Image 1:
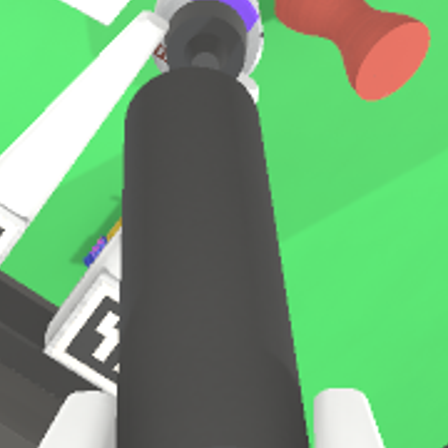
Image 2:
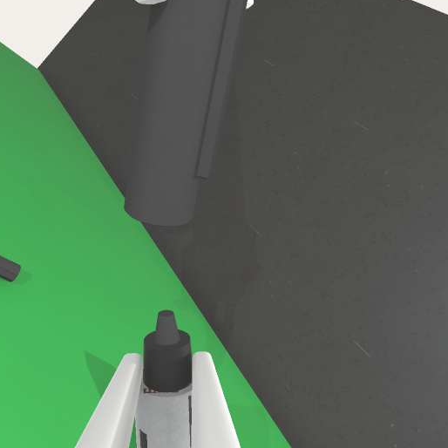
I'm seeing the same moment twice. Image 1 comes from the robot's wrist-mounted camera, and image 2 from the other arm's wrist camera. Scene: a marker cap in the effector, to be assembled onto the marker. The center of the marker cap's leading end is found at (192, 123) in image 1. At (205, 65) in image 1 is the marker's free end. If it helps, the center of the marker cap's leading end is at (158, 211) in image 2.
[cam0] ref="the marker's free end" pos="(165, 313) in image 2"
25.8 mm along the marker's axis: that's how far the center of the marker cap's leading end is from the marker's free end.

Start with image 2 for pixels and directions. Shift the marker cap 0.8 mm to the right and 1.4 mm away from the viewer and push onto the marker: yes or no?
No. Tilt the marker cap's tail end 11° to the left and 13° away from the viewer, pivoting on its leading end. Then make that move, and guide it straight on.
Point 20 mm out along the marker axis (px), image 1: (203, 103)
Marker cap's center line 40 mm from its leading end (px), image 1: (207, 365)
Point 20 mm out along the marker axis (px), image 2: (162, 234)
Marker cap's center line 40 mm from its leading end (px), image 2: (187, 34)
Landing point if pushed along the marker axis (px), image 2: (162, 315)
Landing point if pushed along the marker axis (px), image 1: (195, 71)
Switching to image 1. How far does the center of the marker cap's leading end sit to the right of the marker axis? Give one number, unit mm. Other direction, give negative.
-1.3
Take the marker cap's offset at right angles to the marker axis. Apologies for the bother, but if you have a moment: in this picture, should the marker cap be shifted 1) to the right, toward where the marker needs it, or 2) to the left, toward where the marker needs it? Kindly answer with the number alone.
1
